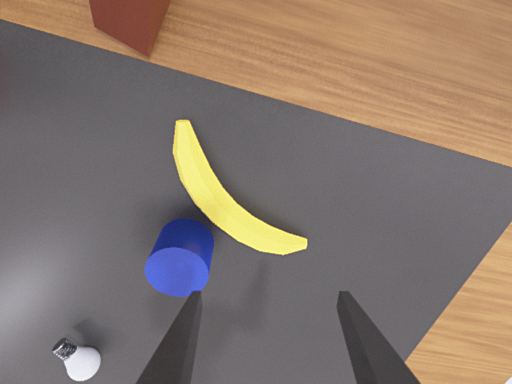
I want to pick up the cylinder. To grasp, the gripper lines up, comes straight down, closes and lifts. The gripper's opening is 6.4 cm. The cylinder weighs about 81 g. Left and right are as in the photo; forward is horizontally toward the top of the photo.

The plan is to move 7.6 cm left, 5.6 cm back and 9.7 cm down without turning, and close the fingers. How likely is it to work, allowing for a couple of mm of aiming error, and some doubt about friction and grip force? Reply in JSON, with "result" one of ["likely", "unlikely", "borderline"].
{"result": "borderline"}

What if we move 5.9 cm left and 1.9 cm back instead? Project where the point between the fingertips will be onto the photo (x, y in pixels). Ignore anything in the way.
(151, 328)

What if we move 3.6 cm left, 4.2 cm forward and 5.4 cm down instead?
(202, 172)
